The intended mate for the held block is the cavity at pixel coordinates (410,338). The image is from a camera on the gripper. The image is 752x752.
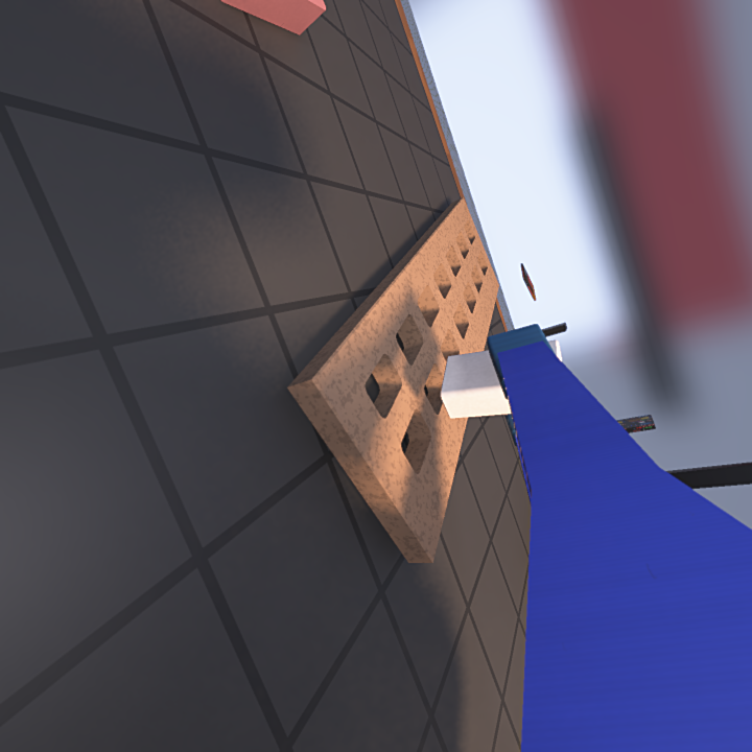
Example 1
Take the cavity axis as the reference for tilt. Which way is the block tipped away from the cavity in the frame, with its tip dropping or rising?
rising
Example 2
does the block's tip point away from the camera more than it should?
no
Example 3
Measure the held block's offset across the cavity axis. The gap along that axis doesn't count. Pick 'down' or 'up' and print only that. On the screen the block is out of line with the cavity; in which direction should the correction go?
up
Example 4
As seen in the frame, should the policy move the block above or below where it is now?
Above
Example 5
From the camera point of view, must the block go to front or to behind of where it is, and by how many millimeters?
To behind, 8.4 mm
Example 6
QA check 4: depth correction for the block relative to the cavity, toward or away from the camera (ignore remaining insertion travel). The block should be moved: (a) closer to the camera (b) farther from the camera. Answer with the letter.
b
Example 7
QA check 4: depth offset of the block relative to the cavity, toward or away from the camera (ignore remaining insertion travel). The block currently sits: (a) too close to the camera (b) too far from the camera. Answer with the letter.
a
